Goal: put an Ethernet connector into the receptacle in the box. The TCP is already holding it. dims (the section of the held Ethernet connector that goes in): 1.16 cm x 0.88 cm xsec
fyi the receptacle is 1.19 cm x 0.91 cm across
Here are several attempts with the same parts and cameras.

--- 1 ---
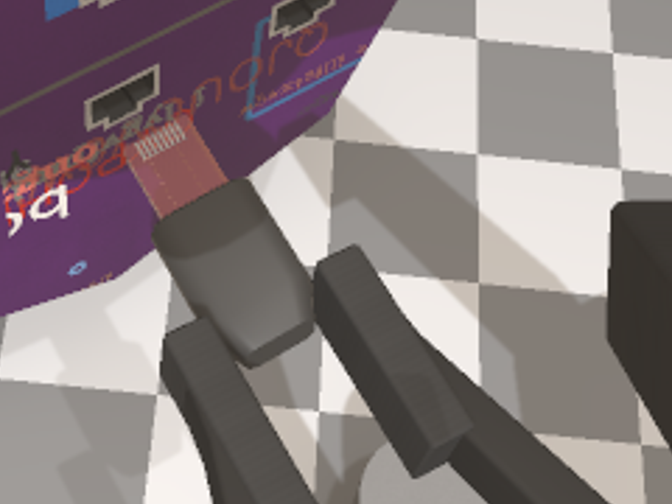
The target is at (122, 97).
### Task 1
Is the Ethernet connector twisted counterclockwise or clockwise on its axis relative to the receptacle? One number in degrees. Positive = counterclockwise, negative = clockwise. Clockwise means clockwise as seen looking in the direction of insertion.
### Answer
12
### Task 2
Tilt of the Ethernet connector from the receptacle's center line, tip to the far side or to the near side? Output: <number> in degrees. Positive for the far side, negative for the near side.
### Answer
0
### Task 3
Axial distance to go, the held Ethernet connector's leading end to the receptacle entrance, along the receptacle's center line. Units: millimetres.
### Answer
10.5 mm

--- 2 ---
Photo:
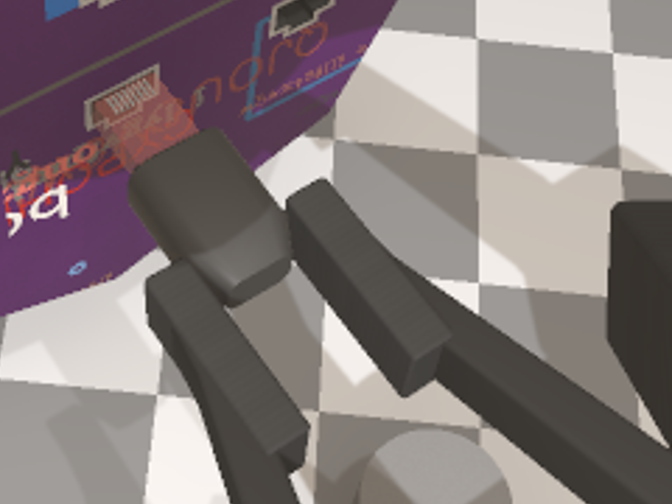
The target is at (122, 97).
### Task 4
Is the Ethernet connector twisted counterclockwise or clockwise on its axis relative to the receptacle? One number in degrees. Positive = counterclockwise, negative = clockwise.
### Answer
0
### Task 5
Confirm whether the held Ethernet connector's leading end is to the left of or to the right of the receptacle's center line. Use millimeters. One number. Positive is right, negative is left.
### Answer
0.1
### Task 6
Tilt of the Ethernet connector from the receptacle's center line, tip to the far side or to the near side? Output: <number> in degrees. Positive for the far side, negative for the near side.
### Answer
0
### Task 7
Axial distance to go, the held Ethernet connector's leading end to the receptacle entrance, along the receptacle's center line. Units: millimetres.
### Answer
0.2 mm

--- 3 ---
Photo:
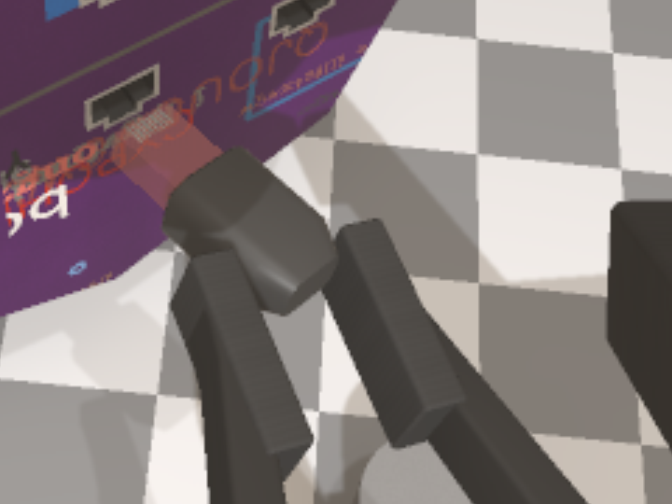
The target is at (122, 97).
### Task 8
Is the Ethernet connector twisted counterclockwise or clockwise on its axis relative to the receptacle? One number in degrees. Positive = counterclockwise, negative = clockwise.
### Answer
-12
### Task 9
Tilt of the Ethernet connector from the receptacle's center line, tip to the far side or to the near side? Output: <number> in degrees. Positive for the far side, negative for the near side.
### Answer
-3
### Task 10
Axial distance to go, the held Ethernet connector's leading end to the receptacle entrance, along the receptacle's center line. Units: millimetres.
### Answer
4.3 mm

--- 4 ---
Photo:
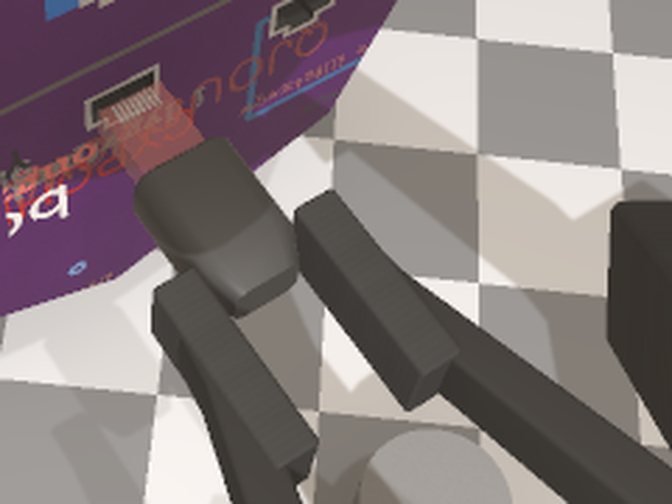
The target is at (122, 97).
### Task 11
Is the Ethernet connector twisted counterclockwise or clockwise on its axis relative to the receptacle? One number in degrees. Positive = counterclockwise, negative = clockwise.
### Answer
0
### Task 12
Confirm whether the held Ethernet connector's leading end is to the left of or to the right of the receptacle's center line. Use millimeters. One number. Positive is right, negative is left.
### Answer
0.0
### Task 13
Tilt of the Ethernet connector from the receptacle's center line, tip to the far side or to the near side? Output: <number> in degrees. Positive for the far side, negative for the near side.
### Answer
0
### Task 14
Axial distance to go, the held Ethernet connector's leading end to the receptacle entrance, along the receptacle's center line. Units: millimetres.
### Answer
2.1 mm

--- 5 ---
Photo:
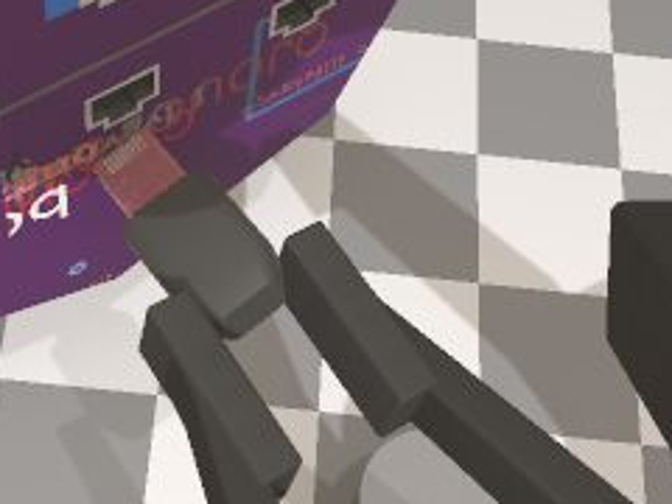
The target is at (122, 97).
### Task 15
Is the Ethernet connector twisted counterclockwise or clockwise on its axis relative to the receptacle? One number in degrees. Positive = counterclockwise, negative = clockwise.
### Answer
14
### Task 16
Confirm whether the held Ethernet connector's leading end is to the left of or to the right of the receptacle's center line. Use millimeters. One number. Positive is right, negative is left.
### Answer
-5.6
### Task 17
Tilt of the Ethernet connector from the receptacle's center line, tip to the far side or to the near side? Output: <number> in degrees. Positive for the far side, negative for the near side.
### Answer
10
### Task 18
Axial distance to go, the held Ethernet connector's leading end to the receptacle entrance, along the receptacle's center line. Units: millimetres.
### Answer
0.9 mm

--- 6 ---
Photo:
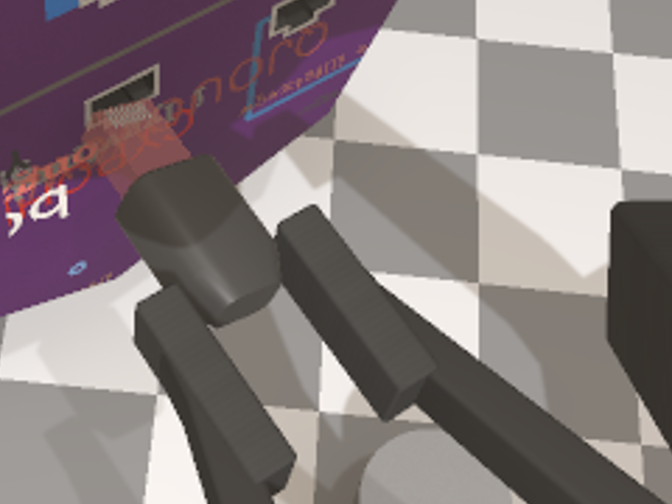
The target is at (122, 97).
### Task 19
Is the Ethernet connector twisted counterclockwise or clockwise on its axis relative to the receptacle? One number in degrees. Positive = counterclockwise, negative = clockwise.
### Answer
-21
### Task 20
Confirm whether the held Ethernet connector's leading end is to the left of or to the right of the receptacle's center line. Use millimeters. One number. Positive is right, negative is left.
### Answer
-3.0
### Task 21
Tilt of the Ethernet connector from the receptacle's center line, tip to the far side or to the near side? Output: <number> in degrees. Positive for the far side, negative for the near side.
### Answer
-2
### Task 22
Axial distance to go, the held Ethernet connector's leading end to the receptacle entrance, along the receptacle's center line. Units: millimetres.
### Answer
0.4 mm

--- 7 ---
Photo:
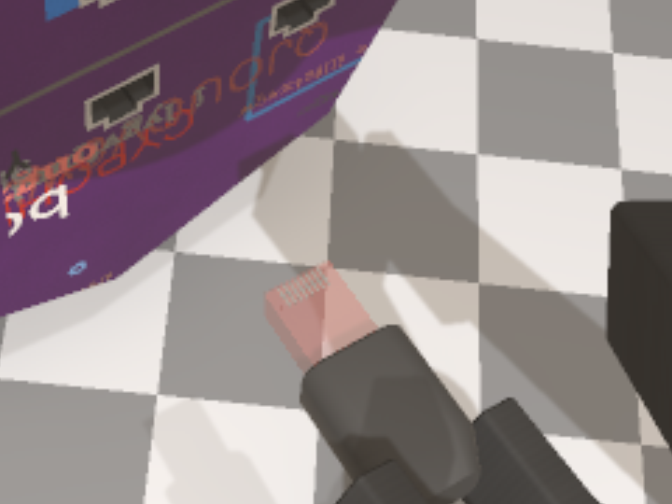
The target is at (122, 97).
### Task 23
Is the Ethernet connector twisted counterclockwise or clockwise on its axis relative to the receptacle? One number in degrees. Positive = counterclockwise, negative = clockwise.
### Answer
2
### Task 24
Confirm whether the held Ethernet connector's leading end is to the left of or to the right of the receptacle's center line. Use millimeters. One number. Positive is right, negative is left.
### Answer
4.0
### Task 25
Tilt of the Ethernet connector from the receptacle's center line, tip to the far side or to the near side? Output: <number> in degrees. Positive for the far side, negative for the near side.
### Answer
6
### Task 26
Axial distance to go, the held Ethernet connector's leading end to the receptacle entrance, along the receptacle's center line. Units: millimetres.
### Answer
42.3 mm

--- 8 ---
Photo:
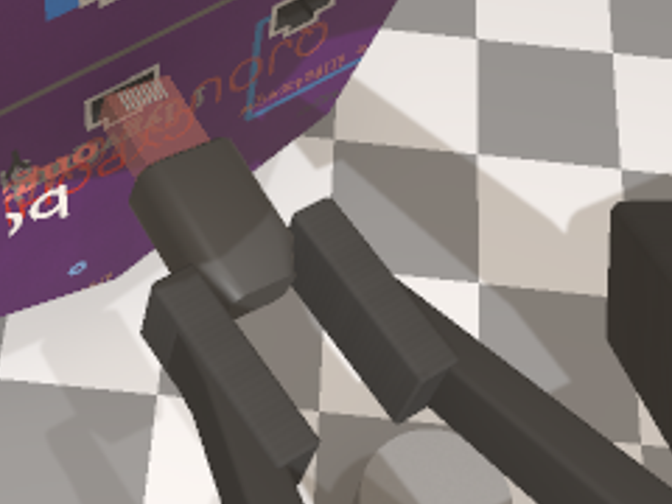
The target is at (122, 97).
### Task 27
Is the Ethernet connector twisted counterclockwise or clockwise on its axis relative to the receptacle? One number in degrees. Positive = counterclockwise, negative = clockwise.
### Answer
-9
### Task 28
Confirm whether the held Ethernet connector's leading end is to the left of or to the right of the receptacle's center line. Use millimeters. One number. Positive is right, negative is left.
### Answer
1.4
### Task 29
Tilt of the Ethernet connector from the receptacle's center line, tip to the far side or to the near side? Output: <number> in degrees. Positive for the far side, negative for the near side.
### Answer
-3
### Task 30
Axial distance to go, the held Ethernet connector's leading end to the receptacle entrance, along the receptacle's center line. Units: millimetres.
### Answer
3.1 mm
